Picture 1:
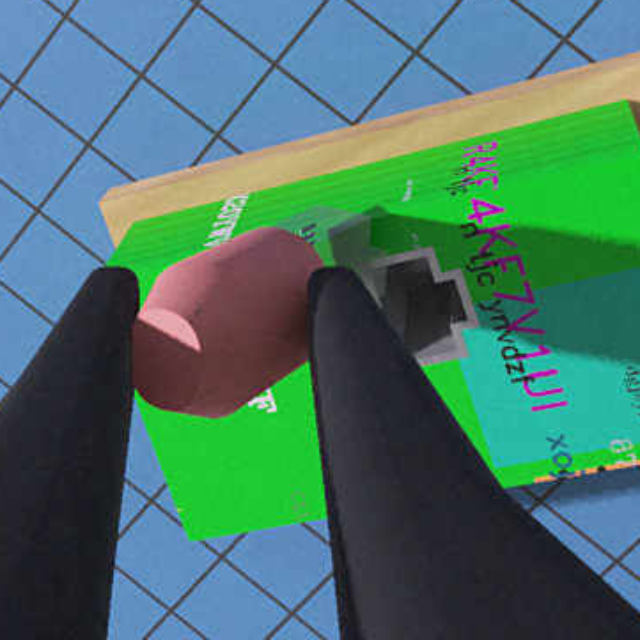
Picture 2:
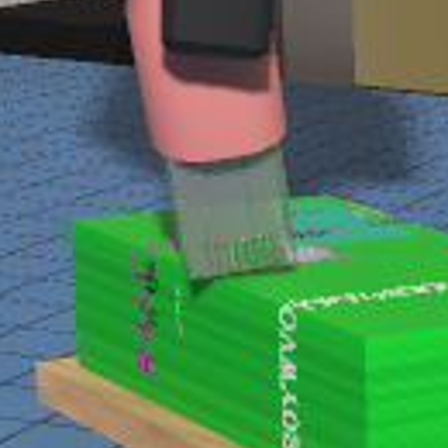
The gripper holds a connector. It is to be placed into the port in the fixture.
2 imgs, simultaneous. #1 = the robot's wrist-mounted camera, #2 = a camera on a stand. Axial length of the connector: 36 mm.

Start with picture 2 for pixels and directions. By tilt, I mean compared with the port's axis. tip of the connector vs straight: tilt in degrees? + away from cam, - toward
+20.2°
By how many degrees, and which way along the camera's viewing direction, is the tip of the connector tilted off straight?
20.2° away from the camera
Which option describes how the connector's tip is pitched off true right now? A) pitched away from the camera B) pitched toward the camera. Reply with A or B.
A
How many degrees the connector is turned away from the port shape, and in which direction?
20.0° clockwise
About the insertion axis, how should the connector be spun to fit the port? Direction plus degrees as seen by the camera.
CCW 20.0°
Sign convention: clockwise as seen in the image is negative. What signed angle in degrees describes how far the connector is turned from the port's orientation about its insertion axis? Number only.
-20.0
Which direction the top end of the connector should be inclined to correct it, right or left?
It should be inclined to the right.
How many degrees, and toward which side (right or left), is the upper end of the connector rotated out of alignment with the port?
6.0° to the left
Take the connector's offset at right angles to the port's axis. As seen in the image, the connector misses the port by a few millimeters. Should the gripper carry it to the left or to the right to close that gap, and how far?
To the right, 5 mm
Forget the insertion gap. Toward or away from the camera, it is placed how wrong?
Too much toward the camera
